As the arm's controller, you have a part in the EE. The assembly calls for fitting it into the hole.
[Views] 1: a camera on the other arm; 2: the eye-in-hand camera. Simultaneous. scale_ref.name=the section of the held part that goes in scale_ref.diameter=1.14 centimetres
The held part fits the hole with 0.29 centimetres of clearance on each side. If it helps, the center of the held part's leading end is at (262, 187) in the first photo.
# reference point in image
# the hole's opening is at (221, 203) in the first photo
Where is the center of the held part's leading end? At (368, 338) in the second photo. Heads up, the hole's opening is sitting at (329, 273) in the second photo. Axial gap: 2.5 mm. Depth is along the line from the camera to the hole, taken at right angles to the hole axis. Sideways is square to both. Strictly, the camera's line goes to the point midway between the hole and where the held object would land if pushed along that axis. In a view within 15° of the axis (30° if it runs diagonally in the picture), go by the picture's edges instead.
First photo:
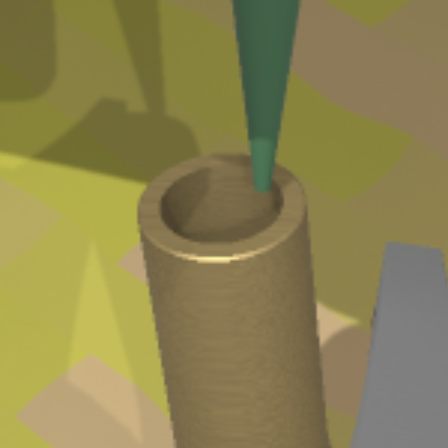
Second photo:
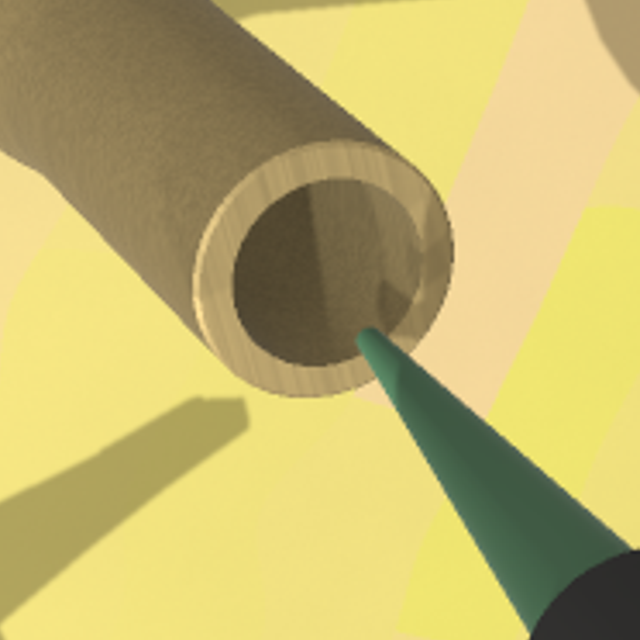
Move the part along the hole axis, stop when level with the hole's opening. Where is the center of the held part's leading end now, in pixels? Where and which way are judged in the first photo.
(264, 201)
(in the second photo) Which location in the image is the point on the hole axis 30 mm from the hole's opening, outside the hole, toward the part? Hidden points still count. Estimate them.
(489, 421)
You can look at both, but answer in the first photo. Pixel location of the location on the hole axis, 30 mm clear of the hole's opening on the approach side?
(198, 24)
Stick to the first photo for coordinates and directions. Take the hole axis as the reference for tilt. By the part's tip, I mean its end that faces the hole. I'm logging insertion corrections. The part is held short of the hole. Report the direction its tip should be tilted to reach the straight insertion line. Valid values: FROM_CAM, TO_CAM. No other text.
TO_CAM
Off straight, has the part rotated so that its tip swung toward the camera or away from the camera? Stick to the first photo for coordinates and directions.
Away from the camera
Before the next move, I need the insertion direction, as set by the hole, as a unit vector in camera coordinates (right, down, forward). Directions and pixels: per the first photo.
[-0.01, 0.70, 0.71]
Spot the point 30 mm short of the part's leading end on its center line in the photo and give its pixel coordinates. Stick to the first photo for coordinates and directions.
(265, 11)
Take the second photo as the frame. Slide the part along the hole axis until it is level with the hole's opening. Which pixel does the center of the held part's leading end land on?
(356, 327)
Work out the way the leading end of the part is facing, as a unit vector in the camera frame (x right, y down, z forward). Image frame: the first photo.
[-0.11, 0.67, 0.73]
